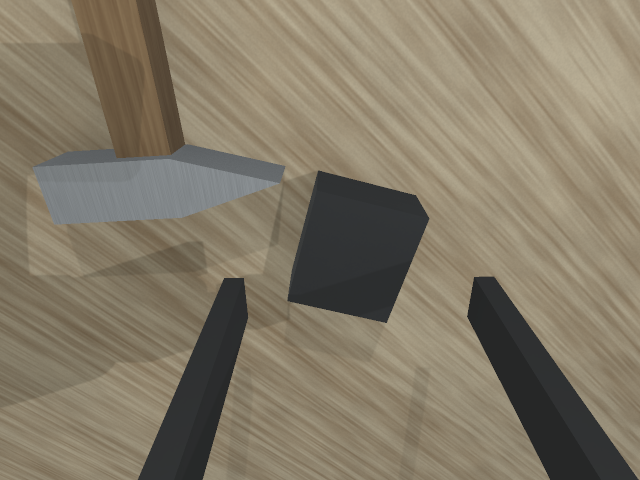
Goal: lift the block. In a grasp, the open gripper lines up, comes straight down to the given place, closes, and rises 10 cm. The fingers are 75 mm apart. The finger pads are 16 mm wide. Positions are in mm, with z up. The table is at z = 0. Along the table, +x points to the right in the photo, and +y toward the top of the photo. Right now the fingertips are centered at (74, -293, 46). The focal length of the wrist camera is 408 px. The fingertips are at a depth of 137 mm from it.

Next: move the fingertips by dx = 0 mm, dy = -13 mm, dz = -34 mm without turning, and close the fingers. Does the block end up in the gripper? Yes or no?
Yes
